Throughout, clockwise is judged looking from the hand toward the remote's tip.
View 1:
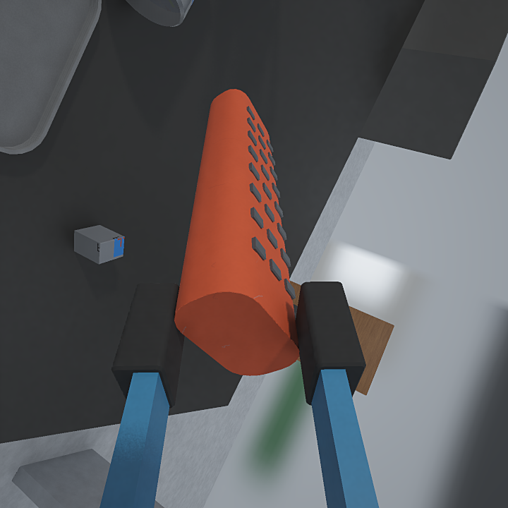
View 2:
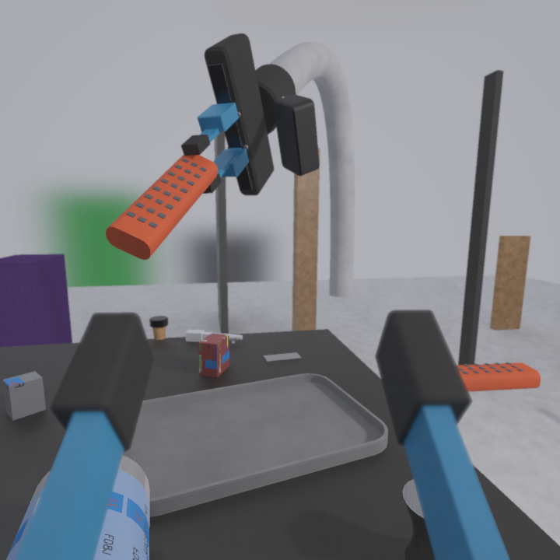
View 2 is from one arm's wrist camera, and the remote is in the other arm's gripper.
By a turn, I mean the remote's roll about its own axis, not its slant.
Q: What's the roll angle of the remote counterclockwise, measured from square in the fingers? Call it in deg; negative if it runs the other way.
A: 30
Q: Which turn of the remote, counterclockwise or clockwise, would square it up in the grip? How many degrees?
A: clockwise, 30°
